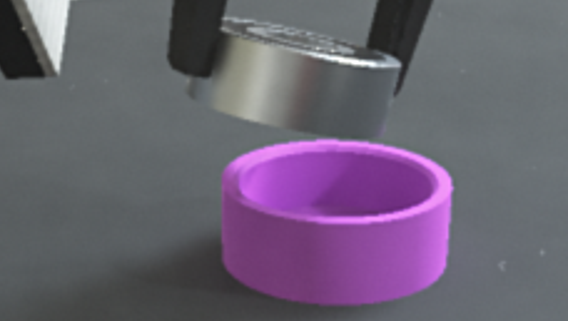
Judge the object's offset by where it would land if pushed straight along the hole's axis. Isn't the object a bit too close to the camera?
Yes
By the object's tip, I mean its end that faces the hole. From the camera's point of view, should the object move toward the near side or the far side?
Toward the far side.
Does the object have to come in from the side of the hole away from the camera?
No
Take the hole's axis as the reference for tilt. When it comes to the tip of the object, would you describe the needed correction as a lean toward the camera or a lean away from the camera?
Away
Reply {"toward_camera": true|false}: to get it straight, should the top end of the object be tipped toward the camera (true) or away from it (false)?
{"toward_camera": true}
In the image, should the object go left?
No
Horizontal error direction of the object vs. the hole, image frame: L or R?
L
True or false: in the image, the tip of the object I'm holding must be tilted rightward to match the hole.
True
